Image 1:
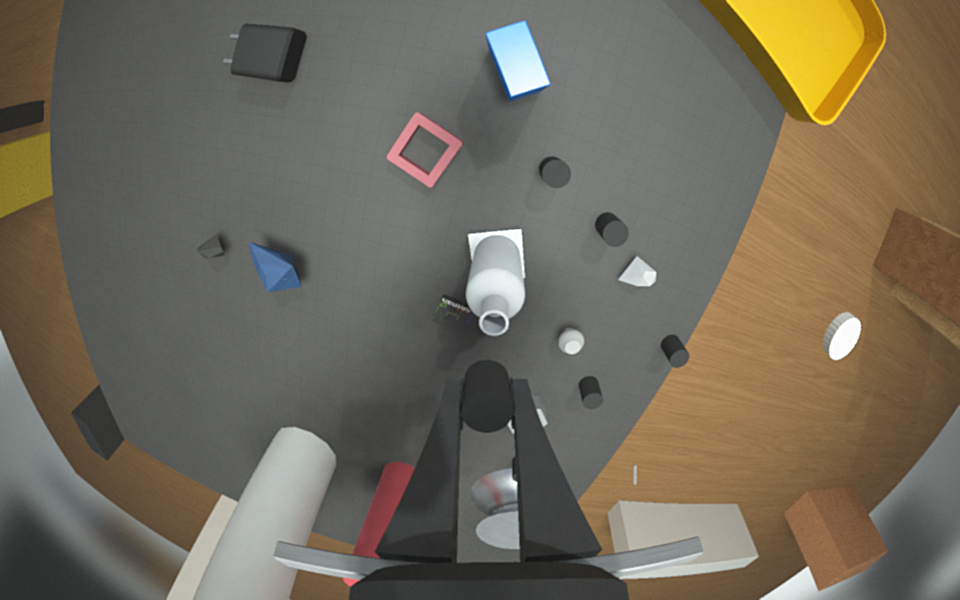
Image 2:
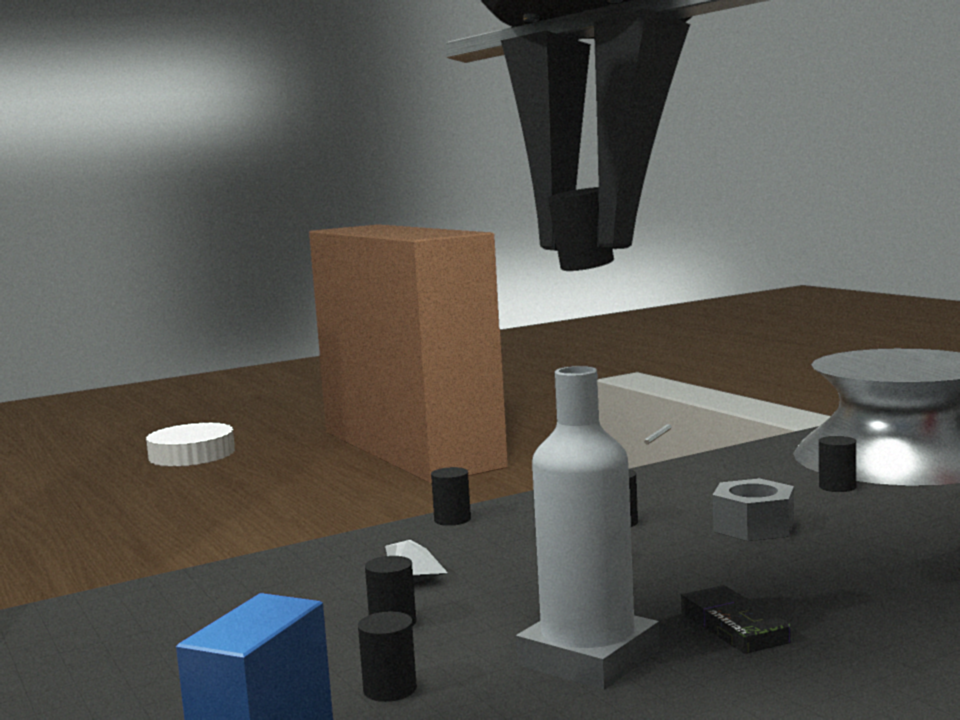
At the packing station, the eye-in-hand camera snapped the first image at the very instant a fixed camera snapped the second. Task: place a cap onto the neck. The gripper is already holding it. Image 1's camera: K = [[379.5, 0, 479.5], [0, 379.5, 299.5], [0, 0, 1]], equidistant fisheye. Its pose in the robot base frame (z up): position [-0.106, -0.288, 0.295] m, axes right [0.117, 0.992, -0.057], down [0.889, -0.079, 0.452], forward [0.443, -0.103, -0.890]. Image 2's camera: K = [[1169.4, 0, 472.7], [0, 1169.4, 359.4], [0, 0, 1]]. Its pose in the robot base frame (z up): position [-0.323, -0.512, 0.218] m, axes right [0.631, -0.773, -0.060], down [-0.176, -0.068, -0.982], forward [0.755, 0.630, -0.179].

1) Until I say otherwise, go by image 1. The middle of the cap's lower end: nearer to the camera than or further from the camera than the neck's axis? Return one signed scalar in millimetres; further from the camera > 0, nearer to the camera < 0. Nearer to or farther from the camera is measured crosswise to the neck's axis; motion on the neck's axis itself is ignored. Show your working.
Image 1: leading end at (486, 378), neck at (494, 323)
Image 2: leading end at (587, 264), neck at (575, 370)
Let g be the gap along the axis, d the offset away from image 1's camera, and s the offset to the right in image 1
s ≈ -1.7 mm
In image 1 it looks 21.9 mm out along the axis: 0.51 g + 0.86 d + 0.01 s = 21.9
In image 2 it looks 33.5 mm out along the axis: 0.98 g + 0.14 d + 0.13 s = 33.5
Solving: g = 33.6 mm, d = 5.5 mm
=> 5.5
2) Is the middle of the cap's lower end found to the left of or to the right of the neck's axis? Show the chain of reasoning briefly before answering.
Leading end at (486, 378), neck at (494, 323)
Gap along the axis ≈ 33.6 mm
Pushed straight on, it lands at (489, 333)
Its miss has a component of 3.8 px to the left
Scale that way ≈ 2.16 px/mm
Offset = 3.8 / 2.16 = 1.8 mm
=> left
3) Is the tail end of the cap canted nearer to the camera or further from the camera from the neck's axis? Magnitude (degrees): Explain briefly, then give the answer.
If it were straight, the cap would be seen about 39° from end-on
It's seen about 31° from end-on
Its tail end leans 39 - 31 = 8° nearer to the camera, so its leading end points further from the camera
=> nearer, 8 degrees
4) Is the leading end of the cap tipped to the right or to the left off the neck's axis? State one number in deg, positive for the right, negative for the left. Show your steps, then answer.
Leading end at (486, 378)
20 mm back along its center line: (487, 407)
If it were straight, that would be at (484, 414)
The difference has a component of 2.4 px to the right
At about 2.87 px/mm, that's 2.4 / 2.87 = 0.8 mm
Its tail end leans asin(0.8 / 20) = 2° that way, so its leading end points to the left
=> -2
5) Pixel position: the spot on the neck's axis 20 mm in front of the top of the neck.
(492, 347)
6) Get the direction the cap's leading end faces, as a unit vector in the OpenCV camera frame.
[0.01, -0.32, 0.95]
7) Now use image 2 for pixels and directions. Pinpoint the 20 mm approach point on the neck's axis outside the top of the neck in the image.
(573, 308)
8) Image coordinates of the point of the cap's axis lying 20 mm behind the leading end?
(576, 203)
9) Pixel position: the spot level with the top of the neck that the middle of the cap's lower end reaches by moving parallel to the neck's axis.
(591, 367)
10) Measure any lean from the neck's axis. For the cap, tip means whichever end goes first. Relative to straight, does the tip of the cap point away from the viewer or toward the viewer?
away
